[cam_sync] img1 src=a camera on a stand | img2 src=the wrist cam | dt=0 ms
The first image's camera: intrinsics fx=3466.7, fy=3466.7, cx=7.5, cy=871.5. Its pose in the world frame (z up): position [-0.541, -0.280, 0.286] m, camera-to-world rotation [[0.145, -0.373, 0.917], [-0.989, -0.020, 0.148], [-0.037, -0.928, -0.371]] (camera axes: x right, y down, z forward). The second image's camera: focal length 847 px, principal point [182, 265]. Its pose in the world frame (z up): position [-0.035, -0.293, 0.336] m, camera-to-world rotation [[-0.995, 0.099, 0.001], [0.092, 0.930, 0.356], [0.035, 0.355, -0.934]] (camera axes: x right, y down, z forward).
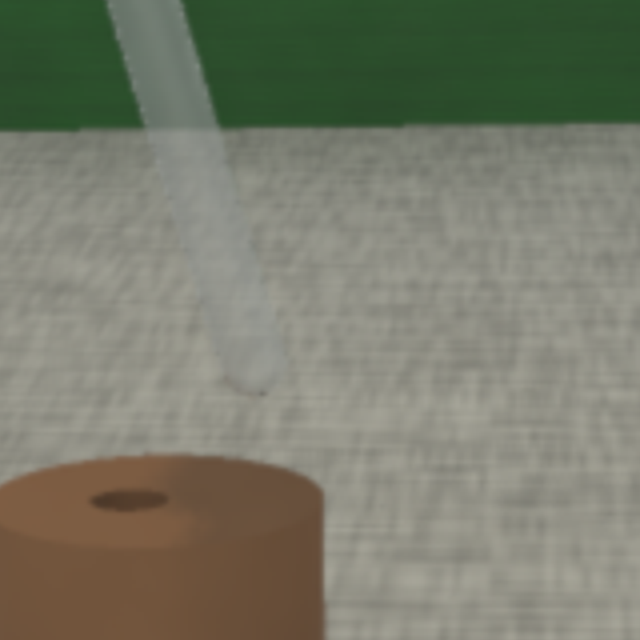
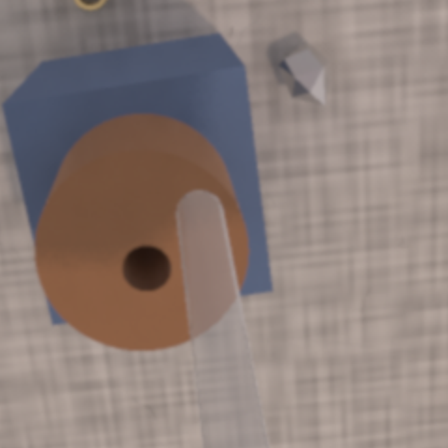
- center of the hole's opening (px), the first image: [129, 500]
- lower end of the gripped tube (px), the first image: [263, 394]
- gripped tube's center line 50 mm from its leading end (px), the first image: [163, 66]
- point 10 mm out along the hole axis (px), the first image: [128, 437]
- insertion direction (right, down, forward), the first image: [0.04, 0.93, 0.37]
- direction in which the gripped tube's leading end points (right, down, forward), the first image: [0.31, 0.89, 0.33]
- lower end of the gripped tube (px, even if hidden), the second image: [197, 201]
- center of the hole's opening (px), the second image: [146, 268]
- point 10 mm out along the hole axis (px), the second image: [146, 283]
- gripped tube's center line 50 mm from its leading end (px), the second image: [222, 360]
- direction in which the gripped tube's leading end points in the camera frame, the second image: [-0.07, -0.60, 0.80]
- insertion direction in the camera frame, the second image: [-0.03, -0.35, 0.93]
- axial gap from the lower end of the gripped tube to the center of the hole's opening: 20.1 mm
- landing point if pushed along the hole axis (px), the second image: [193, 177]
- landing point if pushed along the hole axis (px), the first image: [264, 525]
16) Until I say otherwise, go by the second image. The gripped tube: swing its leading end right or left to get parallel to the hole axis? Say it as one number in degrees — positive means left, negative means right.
-1
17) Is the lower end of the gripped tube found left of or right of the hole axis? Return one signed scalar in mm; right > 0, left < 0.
12.7
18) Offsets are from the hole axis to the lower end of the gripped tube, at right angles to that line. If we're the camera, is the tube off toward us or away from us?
toward us
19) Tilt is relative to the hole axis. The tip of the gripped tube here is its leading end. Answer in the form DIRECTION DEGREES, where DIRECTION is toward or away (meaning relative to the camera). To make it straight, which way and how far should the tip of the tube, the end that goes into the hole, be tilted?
away 16
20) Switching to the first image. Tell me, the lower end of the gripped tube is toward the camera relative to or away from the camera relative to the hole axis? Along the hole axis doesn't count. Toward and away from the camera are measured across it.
toward
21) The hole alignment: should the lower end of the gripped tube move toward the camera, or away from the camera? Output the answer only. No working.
away
